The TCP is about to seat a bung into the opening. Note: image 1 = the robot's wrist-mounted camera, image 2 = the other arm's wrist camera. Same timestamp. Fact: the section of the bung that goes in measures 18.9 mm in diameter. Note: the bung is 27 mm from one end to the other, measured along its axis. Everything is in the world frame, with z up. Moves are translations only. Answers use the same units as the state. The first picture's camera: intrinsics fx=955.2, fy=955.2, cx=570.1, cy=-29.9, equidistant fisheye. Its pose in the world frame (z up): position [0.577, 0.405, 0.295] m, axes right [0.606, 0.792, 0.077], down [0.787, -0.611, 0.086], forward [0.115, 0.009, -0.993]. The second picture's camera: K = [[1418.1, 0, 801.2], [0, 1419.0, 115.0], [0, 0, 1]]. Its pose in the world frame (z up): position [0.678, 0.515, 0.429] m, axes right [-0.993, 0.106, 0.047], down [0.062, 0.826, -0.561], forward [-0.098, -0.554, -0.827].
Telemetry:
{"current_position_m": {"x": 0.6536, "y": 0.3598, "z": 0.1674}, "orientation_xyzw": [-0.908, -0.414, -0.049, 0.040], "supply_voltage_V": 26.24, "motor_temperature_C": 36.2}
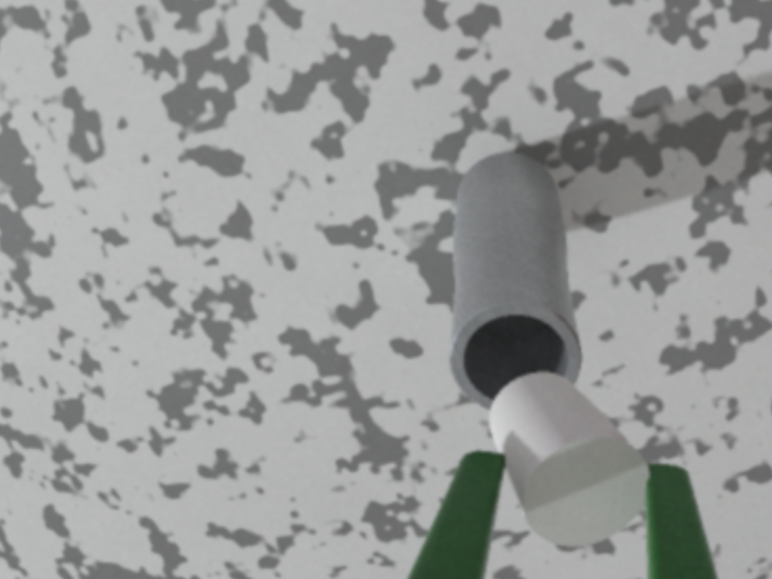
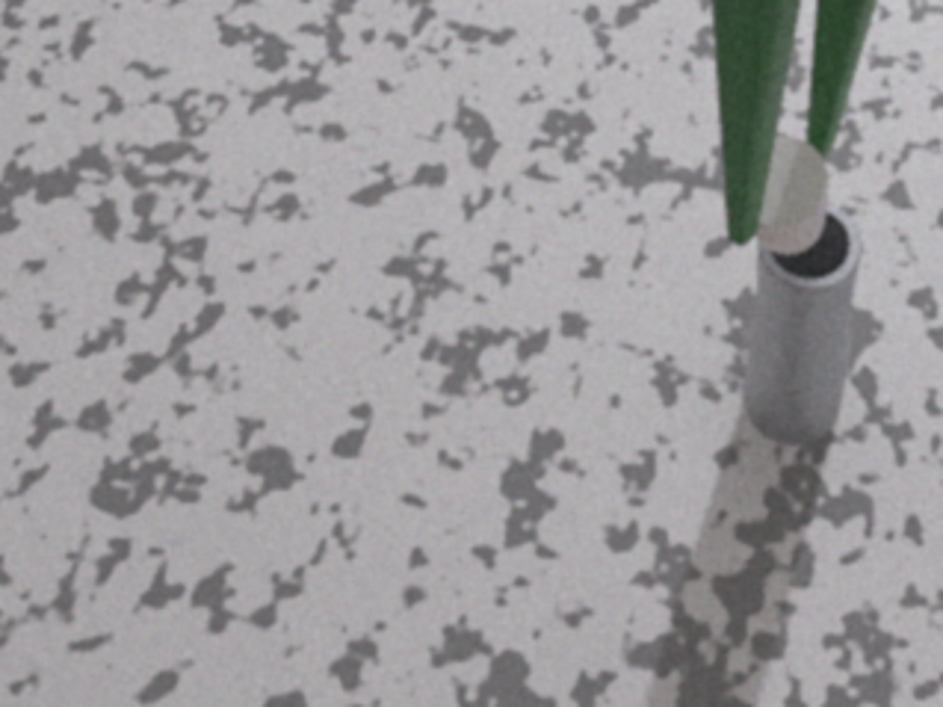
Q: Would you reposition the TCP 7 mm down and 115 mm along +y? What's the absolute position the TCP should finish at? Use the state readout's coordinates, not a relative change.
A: {"x": 0.6536, "y": 0.4748, "z": 0.1604}

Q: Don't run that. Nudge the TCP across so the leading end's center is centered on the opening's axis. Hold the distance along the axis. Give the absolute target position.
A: {"x": 0.6479, "y": 0.3602, "z": 0.1674}
